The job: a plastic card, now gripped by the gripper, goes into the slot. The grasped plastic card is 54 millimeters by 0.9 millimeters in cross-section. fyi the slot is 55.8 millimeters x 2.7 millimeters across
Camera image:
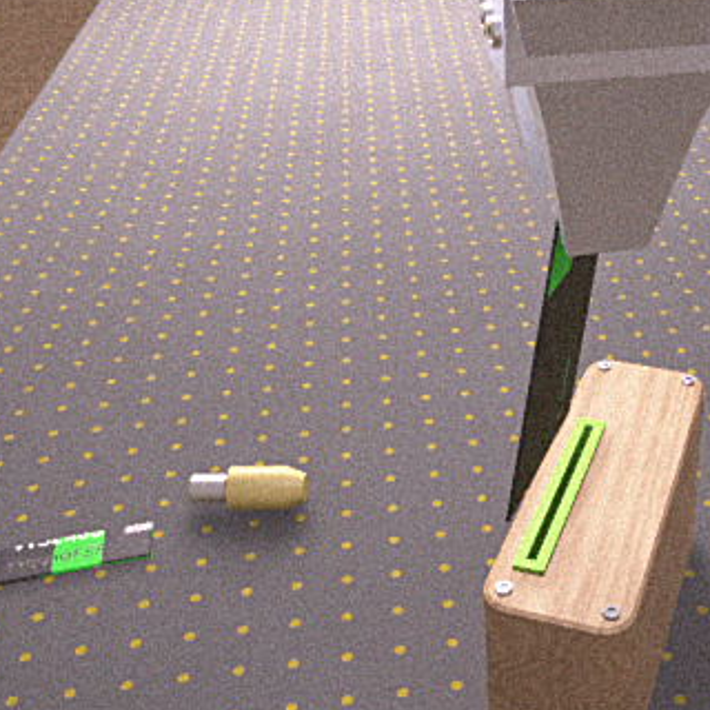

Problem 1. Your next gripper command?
Swing the plastic card's top 9 degrees left and 7 degrees towards the camera, pivoting on its bottom. Shift the plastic card 5.8 mm right and 13.9 mm away from the camera. Then slide it straight in.

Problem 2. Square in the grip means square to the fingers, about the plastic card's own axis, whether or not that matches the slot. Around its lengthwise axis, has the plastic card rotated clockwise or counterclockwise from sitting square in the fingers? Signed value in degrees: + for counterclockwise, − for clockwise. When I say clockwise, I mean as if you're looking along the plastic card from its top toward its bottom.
-29

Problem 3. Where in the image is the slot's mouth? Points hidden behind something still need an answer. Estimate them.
[562, 487]

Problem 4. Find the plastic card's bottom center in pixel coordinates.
[540, 463]

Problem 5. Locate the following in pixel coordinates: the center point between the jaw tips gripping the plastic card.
[583, 210]

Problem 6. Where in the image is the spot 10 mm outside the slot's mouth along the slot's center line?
[562, 457]

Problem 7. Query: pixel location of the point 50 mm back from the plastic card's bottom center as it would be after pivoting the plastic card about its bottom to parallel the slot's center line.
[539, 290]

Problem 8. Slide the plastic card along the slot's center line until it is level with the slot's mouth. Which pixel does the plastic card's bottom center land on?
[540, 523]
